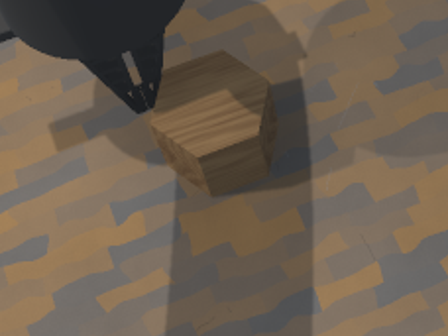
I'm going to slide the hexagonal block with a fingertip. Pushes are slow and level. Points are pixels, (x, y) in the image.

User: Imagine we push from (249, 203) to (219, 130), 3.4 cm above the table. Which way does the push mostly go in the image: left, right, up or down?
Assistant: up

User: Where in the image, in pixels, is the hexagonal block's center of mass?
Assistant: (216, 124)

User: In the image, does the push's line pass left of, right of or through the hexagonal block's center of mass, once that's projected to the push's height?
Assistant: Through it

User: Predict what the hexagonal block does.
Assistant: It slides along with almost no turn.
